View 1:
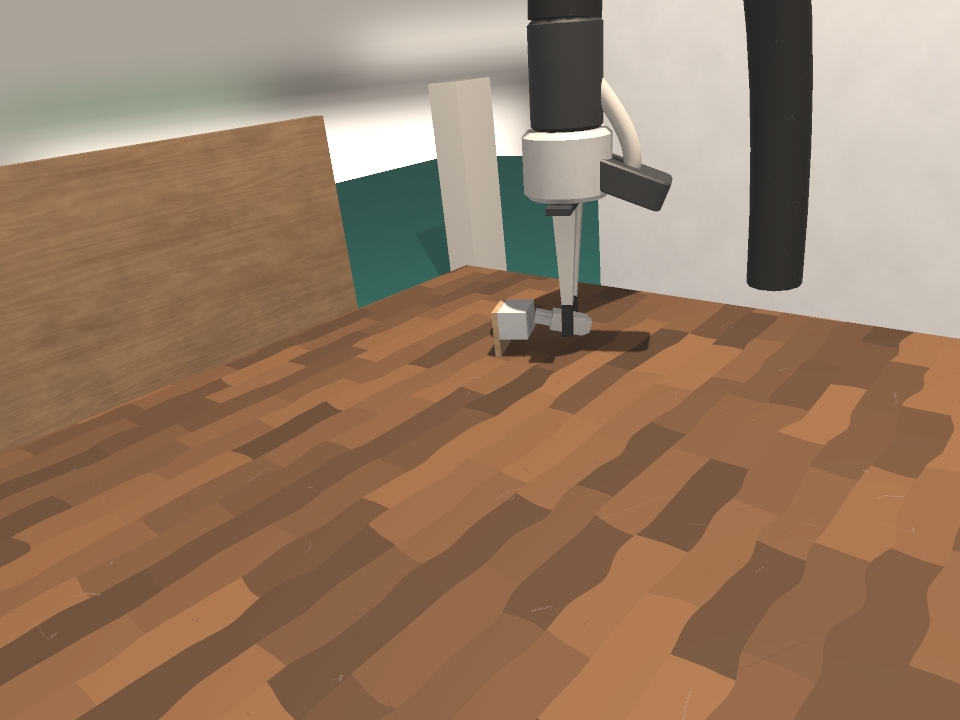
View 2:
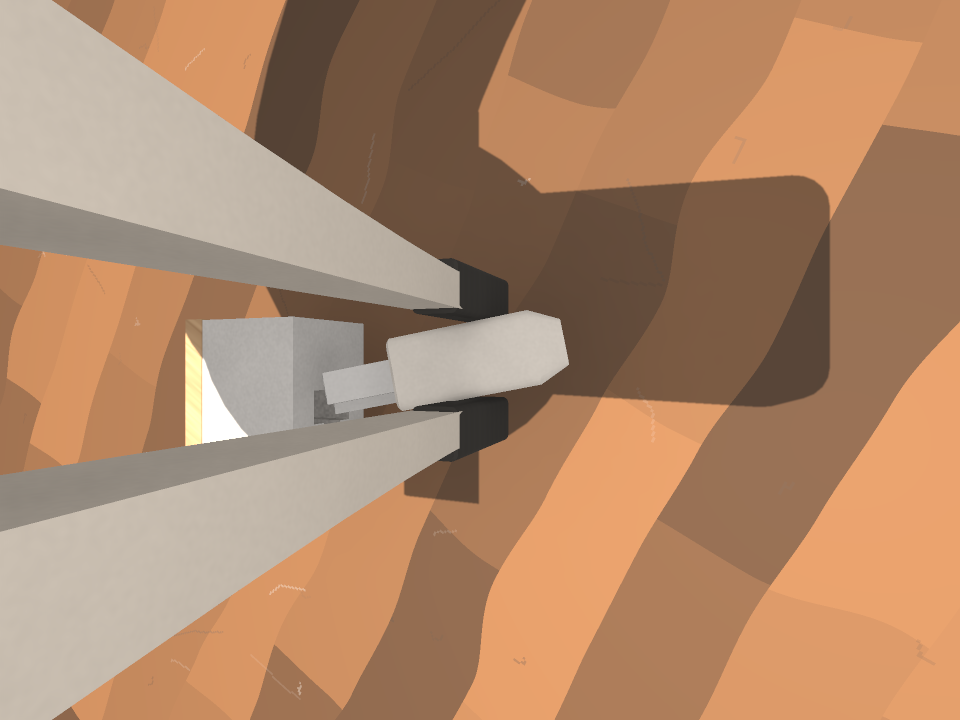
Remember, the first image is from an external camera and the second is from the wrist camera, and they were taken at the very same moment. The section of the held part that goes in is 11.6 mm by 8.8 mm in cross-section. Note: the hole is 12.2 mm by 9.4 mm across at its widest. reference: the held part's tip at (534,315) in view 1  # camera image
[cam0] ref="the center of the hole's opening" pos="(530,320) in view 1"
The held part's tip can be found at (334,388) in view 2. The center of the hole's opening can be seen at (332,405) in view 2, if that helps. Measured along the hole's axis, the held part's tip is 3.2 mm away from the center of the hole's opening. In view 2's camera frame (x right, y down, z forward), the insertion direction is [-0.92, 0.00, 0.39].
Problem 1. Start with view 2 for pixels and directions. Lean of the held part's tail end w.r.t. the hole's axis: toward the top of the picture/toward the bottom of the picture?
up

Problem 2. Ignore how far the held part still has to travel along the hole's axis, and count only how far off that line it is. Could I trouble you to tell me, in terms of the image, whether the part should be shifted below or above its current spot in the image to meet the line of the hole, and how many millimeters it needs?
Below, 4 mm

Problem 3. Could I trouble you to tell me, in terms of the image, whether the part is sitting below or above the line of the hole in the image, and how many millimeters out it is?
Above, 4 mm

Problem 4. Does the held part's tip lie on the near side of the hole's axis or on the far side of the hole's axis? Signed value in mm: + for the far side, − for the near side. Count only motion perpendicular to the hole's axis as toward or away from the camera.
-4

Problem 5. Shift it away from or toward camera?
Away

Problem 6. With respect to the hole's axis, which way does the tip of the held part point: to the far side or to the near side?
near side

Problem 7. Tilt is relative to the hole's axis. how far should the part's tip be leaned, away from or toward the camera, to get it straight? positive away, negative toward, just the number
+15°

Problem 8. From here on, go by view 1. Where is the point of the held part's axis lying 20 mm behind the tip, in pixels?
(556,319)

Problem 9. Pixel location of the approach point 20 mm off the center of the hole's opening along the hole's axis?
(552,320)

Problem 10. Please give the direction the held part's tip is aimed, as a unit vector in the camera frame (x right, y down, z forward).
[-0.98, -0.19, -0.01]

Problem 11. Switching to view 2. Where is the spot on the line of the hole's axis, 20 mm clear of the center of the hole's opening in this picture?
(410,408)

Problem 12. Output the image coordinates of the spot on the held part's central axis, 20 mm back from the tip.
(424,370)

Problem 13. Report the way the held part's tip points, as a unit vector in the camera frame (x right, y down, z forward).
[-0.97, 0.19, 0.12]

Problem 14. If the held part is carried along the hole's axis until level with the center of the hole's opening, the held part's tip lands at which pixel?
(322,388)

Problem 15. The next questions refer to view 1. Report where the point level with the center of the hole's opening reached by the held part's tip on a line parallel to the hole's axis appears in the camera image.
(531,315)
